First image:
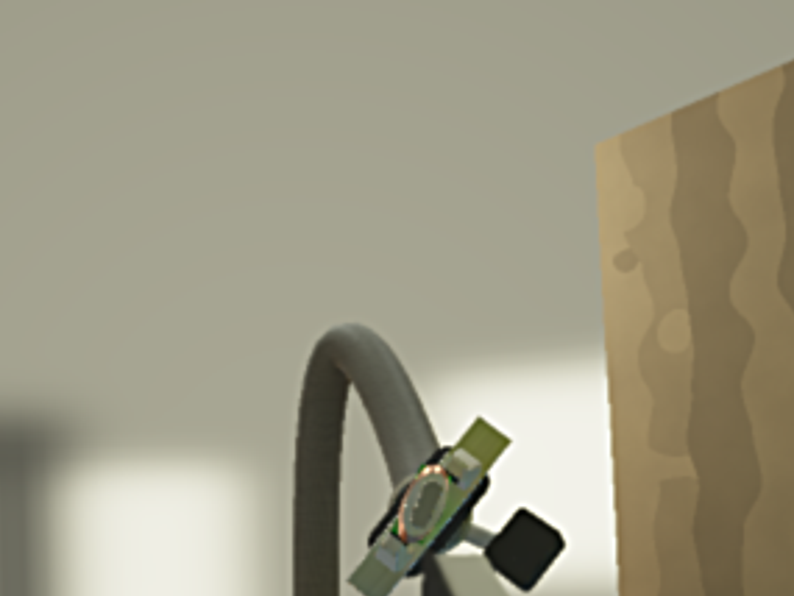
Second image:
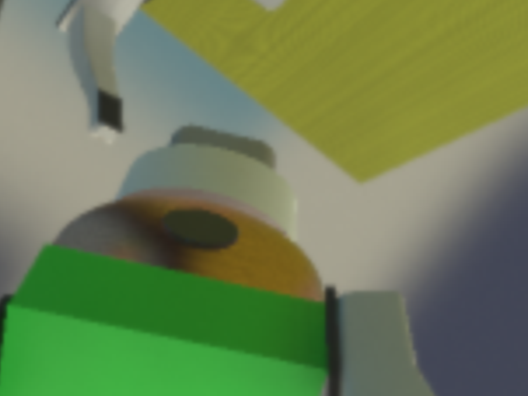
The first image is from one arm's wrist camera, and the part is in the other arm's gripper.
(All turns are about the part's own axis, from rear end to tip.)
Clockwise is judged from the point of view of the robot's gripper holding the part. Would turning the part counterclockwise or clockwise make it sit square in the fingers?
counterclockwise
